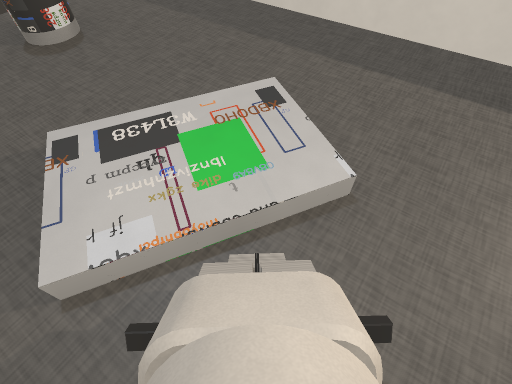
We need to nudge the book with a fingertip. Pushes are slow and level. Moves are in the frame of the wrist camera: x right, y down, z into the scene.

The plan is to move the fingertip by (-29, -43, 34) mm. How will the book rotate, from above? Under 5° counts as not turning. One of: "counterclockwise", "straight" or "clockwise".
straight

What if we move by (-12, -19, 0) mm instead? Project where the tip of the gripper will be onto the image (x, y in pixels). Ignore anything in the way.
(235, 237)

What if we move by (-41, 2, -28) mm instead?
(171, 293)

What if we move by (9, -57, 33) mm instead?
(269, 175)

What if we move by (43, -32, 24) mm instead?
(323, 213)
